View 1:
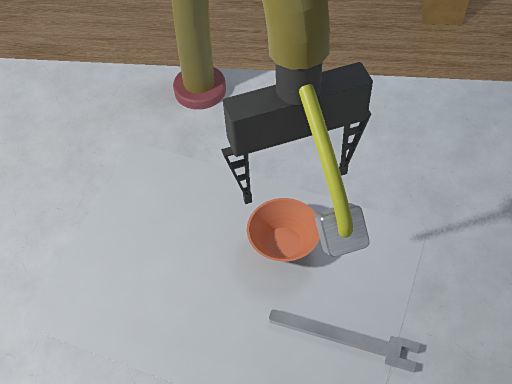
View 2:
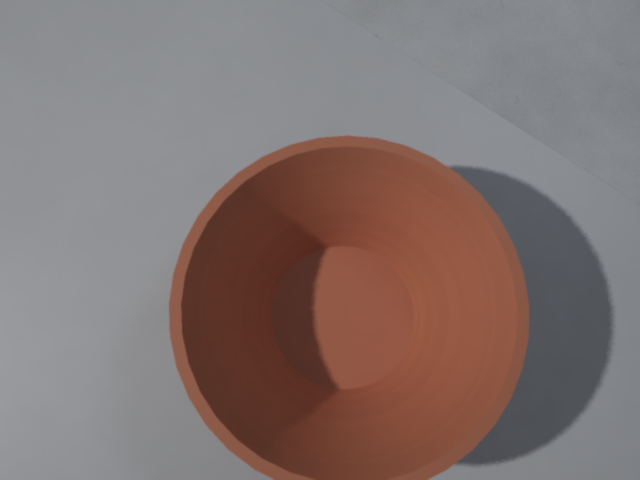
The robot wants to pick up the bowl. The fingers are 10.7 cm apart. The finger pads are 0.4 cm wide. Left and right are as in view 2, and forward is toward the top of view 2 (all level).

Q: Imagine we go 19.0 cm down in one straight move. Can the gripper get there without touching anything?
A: Yes.
